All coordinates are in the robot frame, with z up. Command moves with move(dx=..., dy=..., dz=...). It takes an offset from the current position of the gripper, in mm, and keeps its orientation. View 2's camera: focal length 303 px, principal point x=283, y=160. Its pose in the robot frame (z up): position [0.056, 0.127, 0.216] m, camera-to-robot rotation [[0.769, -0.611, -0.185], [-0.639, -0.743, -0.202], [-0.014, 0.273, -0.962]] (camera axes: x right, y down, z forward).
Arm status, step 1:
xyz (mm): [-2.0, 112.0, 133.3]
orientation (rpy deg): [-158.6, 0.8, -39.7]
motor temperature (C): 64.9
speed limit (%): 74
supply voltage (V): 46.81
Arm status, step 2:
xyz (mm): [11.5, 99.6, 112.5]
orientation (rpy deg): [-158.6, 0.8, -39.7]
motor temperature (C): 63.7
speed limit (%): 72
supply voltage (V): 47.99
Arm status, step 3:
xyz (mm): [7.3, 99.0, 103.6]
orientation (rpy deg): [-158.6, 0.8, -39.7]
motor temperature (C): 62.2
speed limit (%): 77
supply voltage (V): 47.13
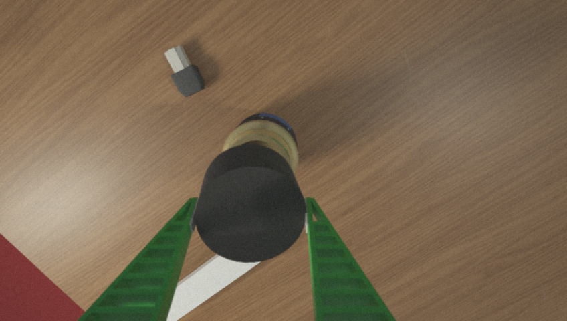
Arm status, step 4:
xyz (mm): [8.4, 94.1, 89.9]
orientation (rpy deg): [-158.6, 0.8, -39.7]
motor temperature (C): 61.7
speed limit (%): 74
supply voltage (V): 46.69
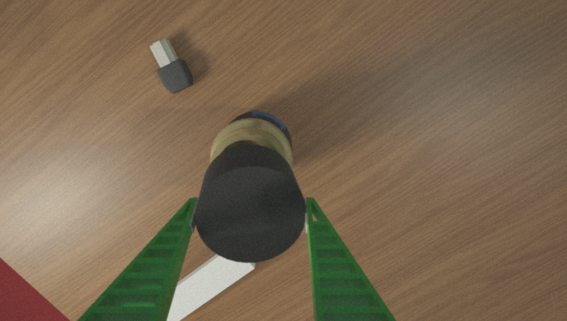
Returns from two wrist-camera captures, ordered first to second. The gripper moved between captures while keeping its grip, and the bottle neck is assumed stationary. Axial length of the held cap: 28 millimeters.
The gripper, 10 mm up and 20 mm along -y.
move(dx=0.0, dy=-20.0, dz=10.0)

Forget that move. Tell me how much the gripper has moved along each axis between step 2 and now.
[-3.1, -5.5, -22.6]
